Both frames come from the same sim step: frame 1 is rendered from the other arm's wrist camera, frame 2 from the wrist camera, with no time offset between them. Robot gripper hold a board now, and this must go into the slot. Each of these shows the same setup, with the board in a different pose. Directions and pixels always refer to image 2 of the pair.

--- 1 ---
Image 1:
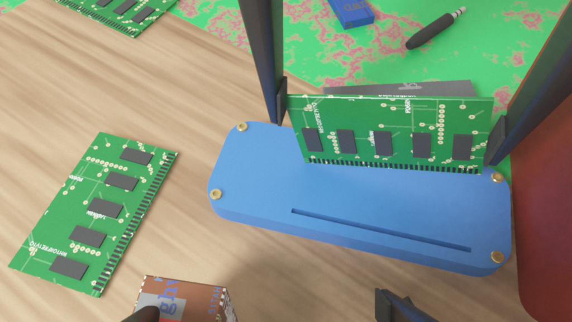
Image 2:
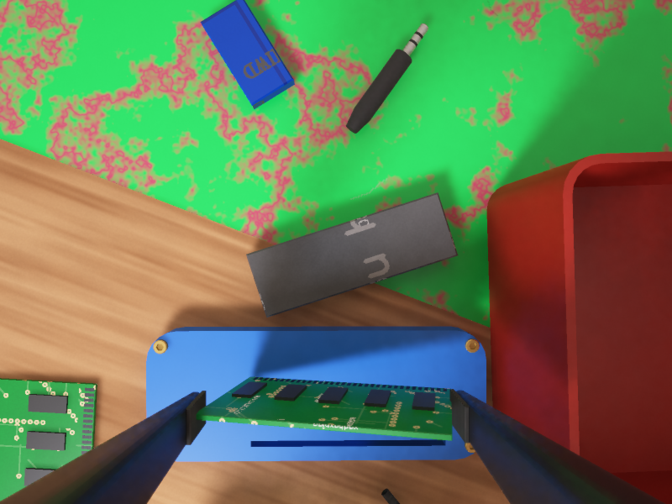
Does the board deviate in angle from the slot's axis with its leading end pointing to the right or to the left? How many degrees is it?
right, 13.4°

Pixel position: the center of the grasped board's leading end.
(346,384)

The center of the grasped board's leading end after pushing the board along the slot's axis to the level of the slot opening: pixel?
(345,377)

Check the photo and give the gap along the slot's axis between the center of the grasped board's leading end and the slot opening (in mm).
9.2 mm

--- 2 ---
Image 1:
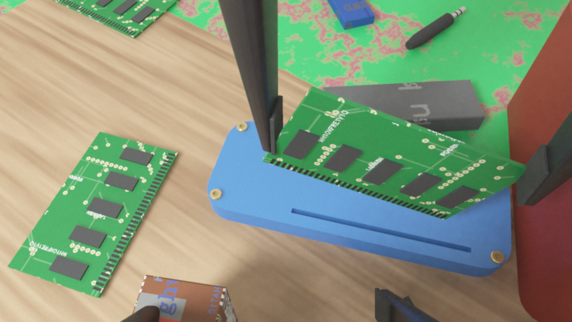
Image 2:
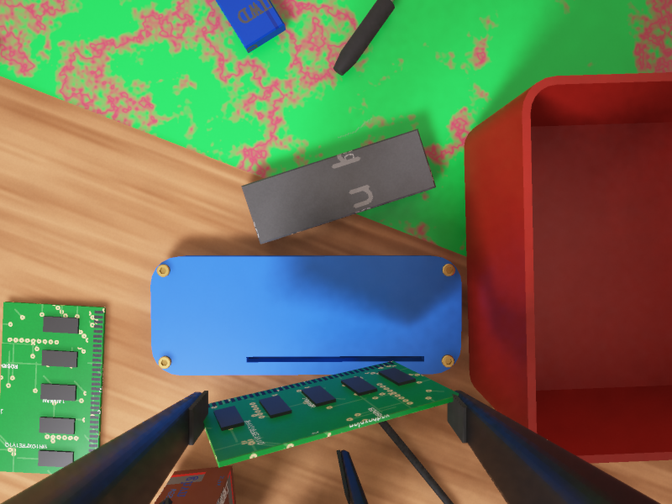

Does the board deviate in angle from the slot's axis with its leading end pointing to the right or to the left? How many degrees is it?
left, 21.3°

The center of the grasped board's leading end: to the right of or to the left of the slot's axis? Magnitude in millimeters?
left, 11.6 mm

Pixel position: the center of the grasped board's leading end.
(302,383)

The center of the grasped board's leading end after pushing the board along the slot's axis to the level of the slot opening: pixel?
(306,362)

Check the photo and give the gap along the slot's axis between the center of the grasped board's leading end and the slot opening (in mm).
28.2 mm

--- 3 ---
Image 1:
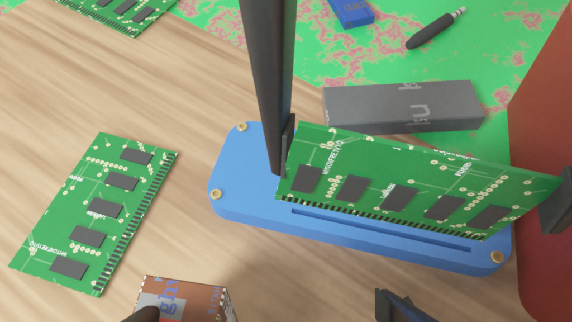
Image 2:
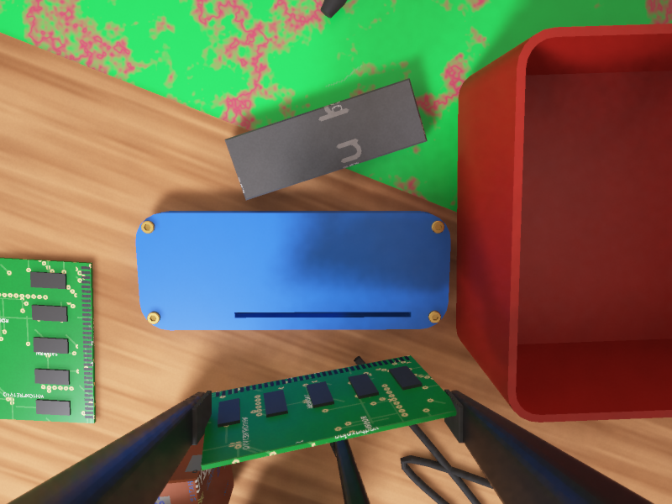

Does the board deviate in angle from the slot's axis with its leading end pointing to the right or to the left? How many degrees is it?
left, 10.5°

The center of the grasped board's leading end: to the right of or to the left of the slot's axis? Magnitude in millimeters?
left, 2.3 mm

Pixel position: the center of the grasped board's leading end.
(313,375)

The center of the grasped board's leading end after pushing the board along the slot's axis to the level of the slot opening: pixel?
(315,343)

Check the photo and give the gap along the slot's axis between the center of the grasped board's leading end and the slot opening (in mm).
31.6 mm

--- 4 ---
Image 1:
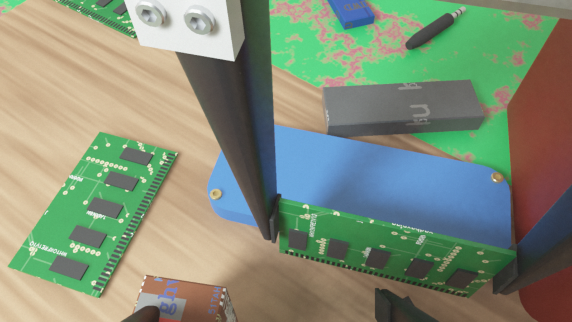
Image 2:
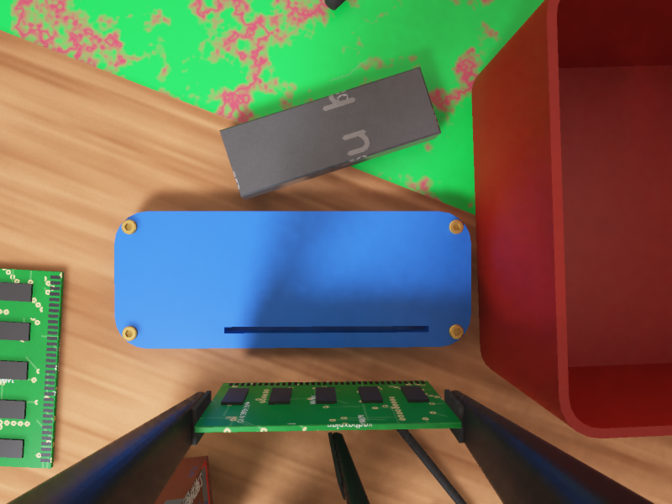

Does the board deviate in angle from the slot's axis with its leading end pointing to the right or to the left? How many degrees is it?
left, 0.9°

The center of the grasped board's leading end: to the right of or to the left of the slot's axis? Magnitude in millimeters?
left, 0.3 mm

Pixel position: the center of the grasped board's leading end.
(326,383)

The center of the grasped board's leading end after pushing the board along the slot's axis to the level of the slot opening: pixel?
(326,383)

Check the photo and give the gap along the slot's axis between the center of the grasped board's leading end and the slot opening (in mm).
0.9 mm

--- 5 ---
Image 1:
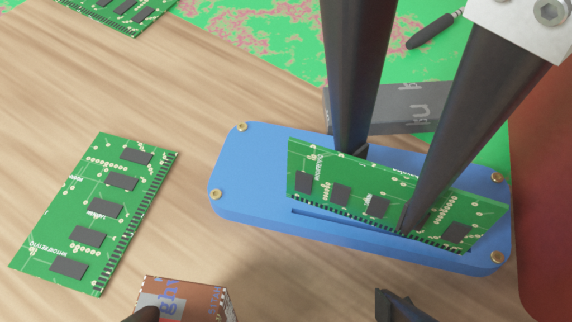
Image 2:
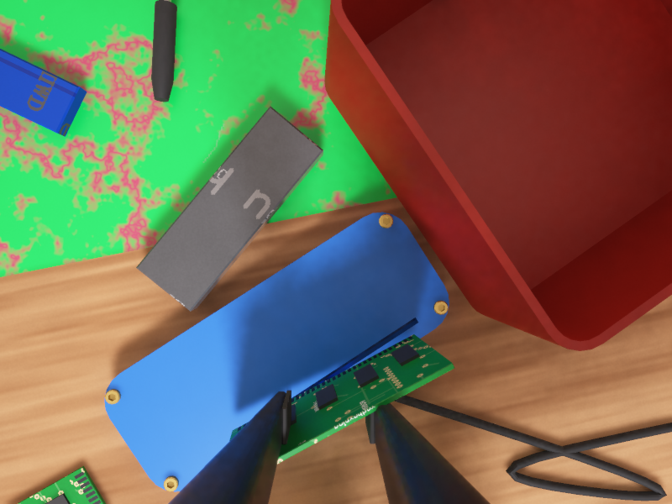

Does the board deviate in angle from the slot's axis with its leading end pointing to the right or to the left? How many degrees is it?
left, 2.7°

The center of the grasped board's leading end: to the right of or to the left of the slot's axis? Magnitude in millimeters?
left, 3.1 mm

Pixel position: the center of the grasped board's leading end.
(325,383)

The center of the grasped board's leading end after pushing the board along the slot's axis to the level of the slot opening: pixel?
(325,380)

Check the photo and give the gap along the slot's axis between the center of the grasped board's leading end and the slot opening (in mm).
3.9 mm
